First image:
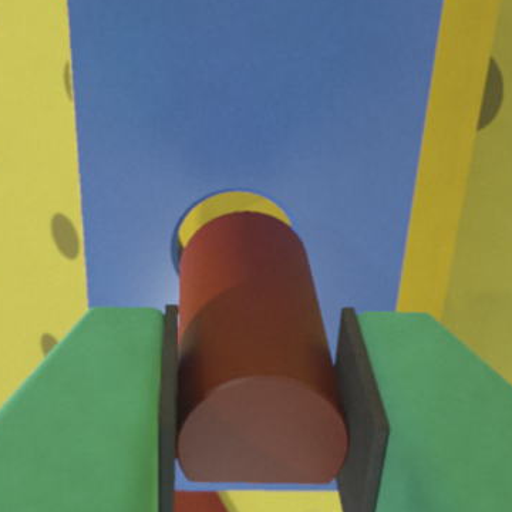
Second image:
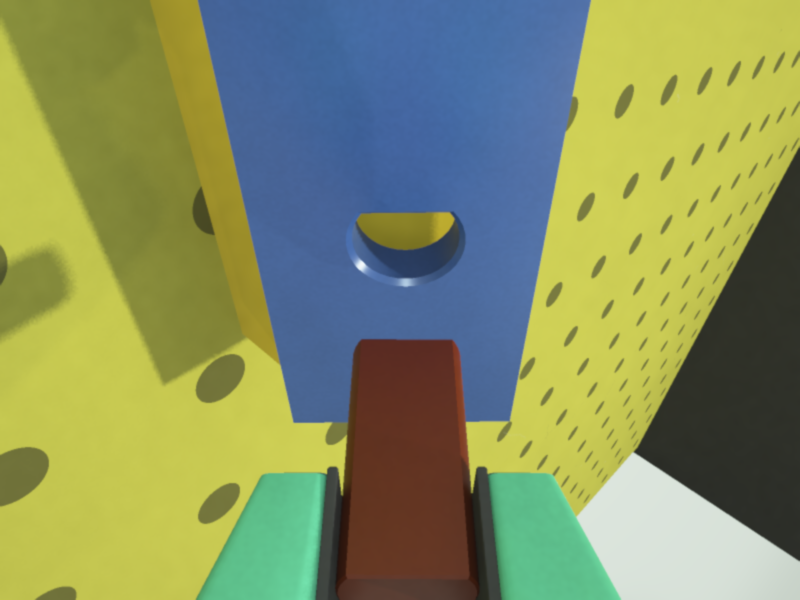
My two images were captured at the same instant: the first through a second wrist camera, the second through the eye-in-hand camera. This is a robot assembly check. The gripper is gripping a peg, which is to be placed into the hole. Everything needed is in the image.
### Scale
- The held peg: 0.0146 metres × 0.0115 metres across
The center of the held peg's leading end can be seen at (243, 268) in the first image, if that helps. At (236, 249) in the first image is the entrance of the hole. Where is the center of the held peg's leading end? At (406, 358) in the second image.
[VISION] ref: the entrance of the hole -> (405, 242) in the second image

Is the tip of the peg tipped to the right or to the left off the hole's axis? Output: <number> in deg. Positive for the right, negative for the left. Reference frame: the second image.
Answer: 0
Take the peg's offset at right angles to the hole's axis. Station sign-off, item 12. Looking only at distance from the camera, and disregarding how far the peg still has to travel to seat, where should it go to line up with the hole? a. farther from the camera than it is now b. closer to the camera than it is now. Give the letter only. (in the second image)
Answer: b
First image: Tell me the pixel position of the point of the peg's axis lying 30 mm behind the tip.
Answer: (261, 439)
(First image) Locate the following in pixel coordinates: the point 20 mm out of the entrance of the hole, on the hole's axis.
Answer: (242, 328)
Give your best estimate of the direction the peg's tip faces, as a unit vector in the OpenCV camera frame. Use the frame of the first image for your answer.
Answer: [0.00, -0.54, 0.84]
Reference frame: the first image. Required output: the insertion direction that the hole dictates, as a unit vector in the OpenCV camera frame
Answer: [0.01, -0.53, 0.85]
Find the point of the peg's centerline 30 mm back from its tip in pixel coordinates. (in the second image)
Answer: (407, 583)
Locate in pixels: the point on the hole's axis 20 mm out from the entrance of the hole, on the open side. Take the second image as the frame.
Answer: (406, 345)
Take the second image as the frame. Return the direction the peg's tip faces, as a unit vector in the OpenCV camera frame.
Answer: [0.01, -0.70, 0.72]
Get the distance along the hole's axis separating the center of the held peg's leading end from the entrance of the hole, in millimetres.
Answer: 17.0 mm
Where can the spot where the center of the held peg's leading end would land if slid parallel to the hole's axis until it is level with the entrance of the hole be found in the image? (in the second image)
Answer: (405, 273)
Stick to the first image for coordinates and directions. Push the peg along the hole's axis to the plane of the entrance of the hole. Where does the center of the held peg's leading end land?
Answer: (238, 206)
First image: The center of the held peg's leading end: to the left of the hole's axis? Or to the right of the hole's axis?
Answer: right
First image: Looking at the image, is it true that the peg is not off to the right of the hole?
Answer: No
